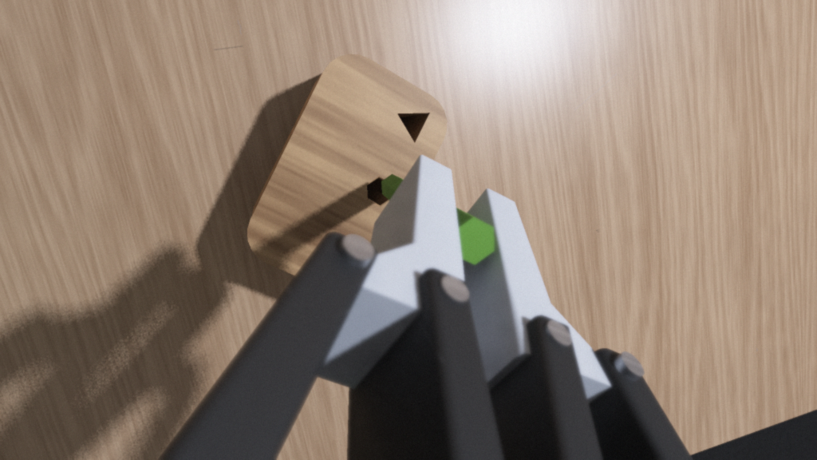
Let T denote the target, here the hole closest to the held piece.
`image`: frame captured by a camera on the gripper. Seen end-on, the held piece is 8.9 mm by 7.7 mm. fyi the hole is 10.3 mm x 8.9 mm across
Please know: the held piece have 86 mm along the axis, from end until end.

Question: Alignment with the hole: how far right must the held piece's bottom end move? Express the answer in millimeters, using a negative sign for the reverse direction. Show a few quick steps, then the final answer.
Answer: Tip at (392, 186), hole at (379, 191)
Gap along the axis ≈ 11.6 mm
Pushed straight in, it lands at (385, 183)
Its miss has a component of 6.4 px right
Scale that way ≈ 2.7 px/mm
Offset = 6.4 / 2.7 = 2.4 mm
=> -2.4

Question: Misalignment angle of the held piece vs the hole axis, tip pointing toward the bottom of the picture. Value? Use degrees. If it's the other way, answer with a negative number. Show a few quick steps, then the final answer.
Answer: Tip at (392, 186)
50 mm back along its center line: (427, 209)
If it were straight, that would be at (437, 204)
The difference has a component of 4.9 px toward the bottom of the picture
At about 3.99 px/mm, that's 4.9 / 3.99 = 1.2 mm
Its rear end leans asin(1.2 / 50) = 1° that way, so its tip points toward the top of the picture
=> -1

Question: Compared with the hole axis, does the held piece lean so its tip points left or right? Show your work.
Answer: Tip at (392, 186)
50 mm back along its center line: (427, 209)
If it were straight, that would be at (437, 204)
The difference has a component of 9.8 px left
At about 3.85 px/mm, that's 9.8 / 3.85 = 2.5 mm
Its rear end leans asin(2.5 / 50) = 3° that way, so its tip points right
=> Right

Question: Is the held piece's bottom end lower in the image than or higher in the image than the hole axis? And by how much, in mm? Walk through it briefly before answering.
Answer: Tip at (392, 186), hole at (379, 191)
Gap along the axis ≈ 11.6 mm
Pushed straight in, it lands at (385, 183)
Its miss has a component of 7.6 px toward the top of the picture
Scale that way ≈ 2.75 px/mm
Offset = 7.6 / 2.75 = 2.8 mm
=> 2.8 mm higher

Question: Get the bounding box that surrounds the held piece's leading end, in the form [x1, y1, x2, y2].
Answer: [381, 174, 404, 198]

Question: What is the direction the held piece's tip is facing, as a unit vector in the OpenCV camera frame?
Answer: [-0.20, -0.20, 0.96]

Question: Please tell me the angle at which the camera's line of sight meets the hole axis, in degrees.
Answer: 13

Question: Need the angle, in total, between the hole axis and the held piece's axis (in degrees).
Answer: 3
